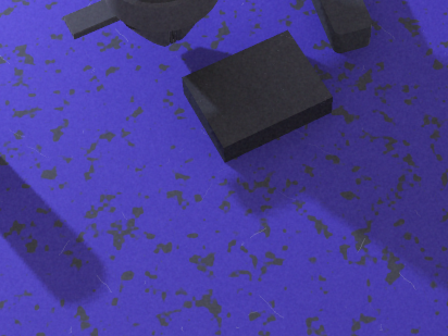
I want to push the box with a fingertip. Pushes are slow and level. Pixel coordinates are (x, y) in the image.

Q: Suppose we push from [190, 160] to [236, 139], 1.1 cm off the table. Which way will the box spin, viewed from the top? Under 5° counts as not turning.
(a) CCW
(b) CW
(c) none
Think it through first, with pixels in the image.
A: In the image, it goes mostly right.
The center of mass is at [256, 95].
The push's line passes below the center of mass.
Pushing right, below the center of mass, turns it counterclockwise.
Answer: a
